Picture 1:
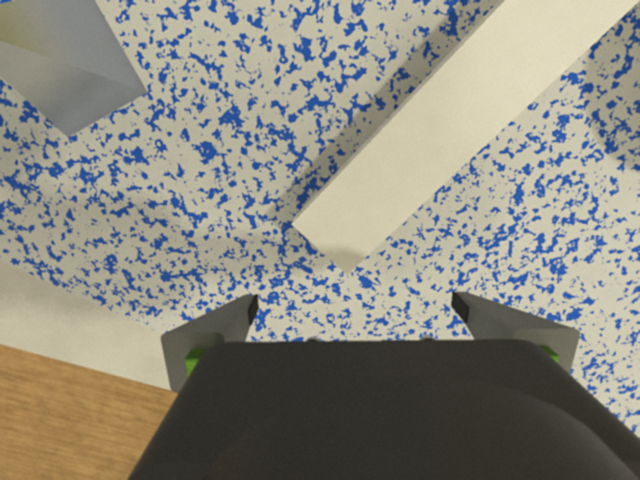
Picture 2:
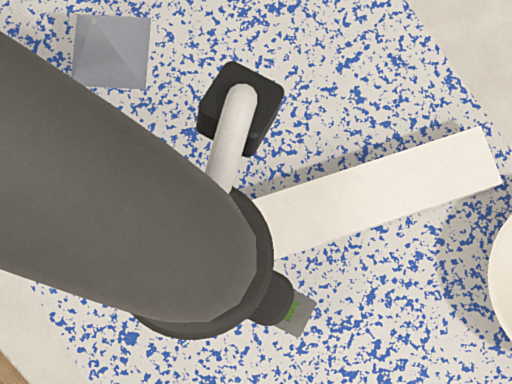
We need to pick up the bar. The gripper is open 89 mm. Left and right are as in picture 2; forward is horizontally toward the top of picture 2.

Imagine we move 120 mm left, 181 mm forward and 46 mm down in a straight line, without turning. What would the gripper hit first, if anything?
The steel pyramid
